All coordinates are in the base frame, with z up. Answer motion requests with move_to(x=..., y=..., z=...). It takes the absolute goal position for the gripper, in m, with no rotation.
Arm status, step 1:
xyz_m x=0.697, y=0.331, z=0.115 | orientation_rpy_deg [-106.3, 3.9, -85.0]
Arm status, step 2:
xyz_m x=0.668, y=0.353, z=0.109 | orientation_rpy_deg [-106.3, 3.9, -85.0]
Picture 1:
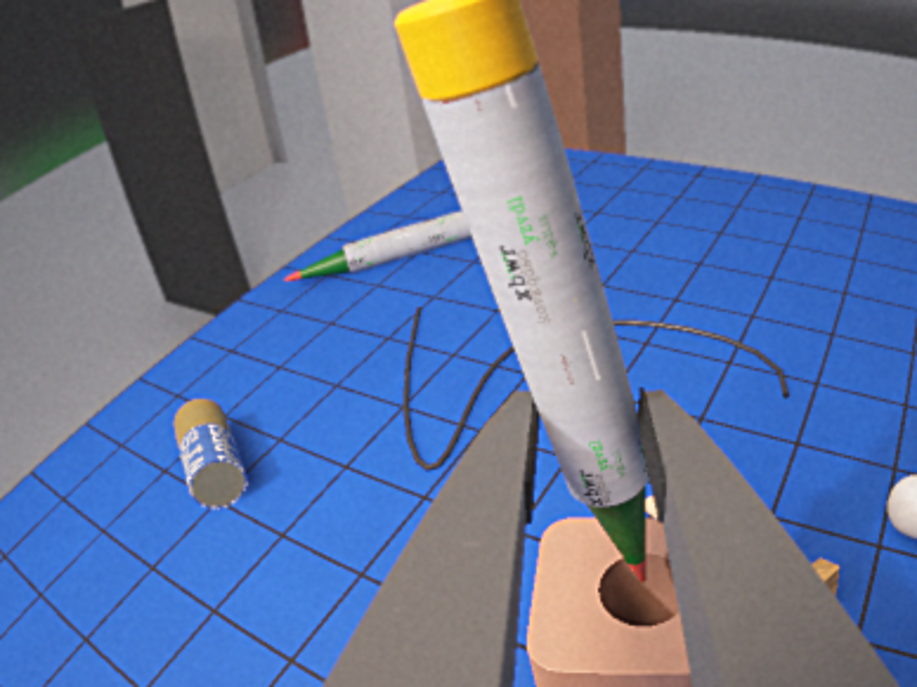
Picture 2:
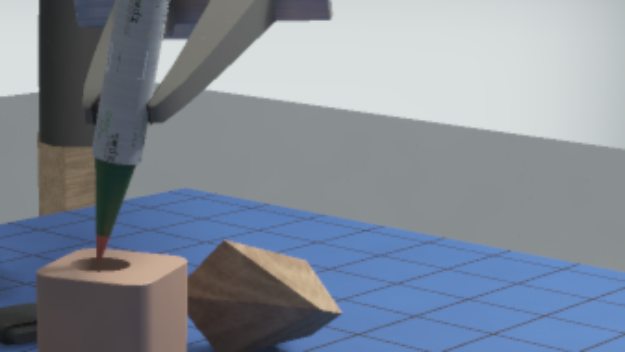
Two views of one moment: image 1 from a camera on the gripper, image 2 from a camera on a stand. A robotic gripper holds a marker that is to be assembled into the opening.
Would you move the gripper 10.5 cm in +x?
move_to(x=0.773, y=0.353, z=0.109)

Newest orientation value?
[-106.3, 3.9, -85.0]

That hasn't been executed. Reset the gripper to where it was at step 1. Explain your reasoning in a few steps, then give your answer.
Now at x=0.668, y=0.353, z=0.109
Move by x=0.029, y=-0.022, z=0.006
x: 0.668 + 0.029 = 0.697
y: 0.353 - 0.022 = 0.331
z: 0.109 + 0.006 = 0.115
Final answer: move_to(x=0.697, y=0.331, z=0.115)
